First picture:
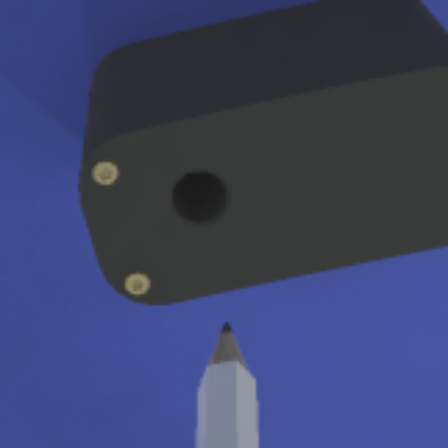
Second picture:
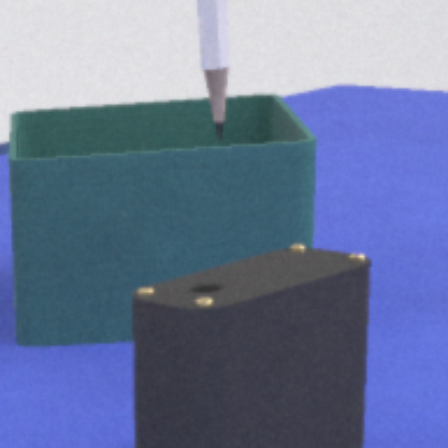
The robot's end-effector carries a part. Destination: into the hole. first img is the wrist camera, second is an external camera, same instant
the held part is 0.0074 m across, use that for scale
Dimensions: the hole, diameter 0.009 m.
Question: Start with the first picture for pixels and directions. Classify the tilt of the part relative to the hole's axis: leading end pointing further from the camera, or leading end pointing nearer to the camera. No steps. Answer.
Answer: further

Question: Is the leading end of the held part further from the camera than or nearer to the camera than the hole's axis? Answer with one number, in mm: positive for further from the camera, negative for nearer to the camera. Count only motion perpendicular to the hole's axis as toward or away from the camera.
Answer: 3.4

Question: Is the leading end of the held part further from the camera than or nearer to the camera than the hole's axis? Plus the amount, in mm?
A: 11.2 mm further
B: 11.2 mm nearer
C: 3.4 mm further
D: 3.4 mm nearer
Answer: C

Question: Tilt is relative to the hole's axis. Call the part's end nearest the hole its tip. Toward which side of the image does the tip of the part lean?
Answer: Right
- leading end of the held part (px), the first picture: [226, 324]
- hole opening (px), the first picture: [199, 198]
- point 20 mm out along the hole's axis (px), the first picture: [204, 249]
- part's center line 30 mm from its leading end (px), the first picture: [227, 435]
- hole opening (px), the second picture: [205, 287]
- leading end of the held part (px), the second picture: [220, 138]
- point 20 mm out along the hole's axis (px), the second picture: [205, 211]
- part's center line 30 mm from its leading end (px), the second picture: [212, 15]
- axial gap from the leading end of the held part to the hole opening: 38.2 mm
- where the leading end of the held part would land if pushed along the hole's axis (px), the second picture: [219, 288]
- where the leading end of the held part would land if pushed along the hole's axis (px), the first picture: [213, 215]

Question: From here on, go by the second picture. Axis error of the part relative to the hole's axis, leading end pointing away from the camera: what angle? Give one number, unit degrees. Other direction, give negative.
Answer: -0.1

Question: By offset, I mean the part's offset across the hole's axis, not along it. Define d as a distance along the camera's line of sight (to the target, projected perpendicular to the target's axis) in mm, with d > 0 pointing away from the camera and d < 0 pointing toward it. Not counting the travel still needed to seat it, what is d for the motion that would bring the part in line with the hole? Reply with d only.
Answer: 1.3
